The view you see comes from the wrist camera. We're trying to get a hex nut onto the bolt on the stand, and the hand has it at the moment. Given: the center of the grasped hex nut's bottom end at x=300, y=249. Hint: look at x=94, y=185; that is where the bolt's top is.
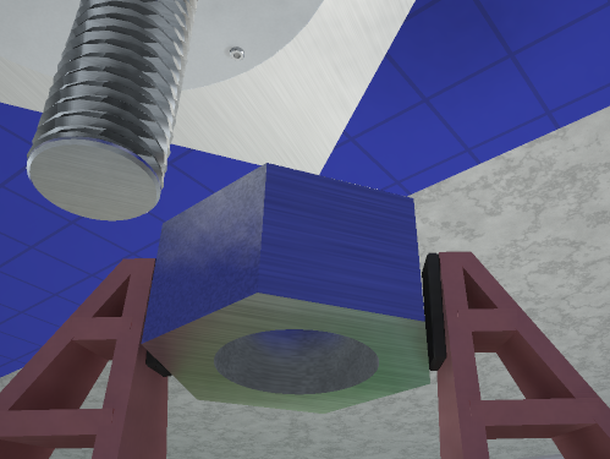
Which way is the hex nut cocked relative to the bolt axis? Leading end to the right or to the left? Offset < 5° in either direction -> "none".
none
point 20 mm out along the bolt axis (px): x=70, y=280

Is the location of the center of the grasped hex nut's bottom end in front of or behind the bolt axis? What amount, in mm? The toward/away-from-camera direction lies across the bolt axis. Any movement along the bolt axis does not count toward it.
13.6 mm in front
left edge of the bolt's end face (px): x=30, y=175
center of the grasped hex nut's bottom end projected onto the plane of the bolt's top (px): x=303, y=173
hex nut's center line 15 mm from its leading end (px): x=298, y=332
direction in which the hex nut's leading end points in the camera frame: [-0.02, -0.84, 0.54]

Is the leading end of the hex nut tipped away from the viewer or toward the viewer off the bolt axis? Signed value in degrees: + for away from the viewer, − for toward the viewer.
0
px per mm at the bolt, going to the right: 5.9
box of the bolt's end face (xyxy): [30, 144, 156, 220]
